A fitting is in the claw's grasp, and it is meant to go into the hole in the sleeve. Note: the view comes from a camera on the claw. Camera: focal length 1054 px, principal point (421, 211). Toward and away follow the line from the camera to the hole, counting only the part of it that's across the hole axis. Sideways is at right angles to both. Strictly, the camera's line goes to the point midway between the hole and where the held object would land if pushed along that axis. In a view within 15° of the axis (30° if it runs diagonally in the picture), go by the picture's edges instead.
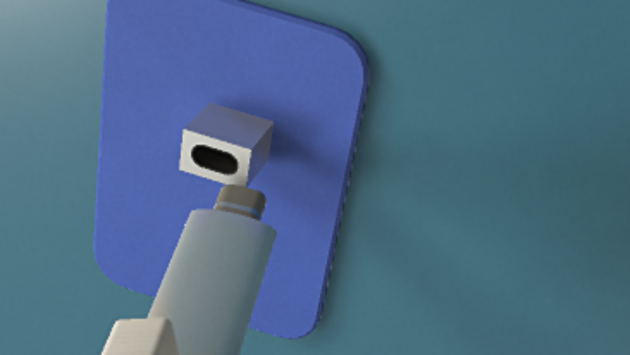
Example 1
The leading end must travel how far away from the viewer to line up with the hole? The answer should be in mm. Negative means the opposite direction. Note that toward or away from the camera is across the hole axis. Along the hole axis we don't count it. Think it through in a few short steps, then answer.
Leading end at (244, 195), hole at (214, 159)
Gap along the axis ≈ 1.2 mm
Pushed straight in, it lands at (246, 192)
Its miss has a component of 5.8 px away from the viewer
Scale that way ≈ 4.3 px/mm
Offset = 5.8 / 4.3 = 1.3 mm
So: -1.3
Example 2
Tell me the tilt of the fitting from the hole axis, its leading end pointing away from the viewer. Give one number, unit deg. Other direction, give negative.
-4
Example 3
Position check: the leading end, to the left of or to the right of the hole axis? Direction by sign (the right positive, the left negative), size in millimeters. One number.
8.4
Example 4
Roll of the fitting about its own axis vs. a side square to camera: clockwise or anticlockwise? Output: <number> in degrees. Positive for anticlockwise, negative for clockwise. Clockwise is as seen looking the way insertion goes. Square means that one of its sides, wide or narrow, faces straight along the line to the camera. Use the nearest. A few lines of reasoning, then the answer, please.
Across its leading end, its midline runs from (222, 190) to (265, 200)
Square to the camera, that would run from (222, 187) to (265, 202)
So it's rolled about 8° anticlockwise
So: 8
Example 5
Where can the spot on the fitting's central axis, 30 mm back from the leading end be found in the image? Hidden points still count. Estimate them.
(202, 309)
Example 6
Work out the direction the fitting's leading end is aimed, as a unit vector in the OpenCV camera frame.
[0.10, -0.65, 0.76]
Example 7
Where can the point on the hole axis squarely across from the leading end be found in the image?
(212, 162)
